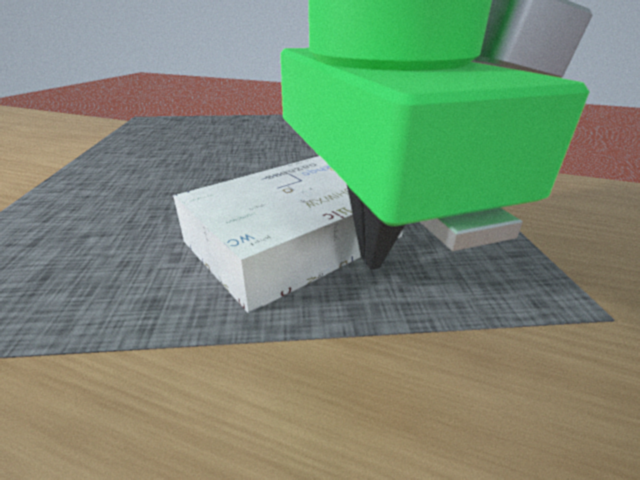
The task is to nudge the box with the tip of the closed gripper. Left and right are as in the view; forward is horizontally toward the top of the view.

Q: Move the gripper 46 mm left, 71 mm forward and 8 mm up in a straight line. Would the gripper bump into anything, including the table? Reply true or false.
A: true
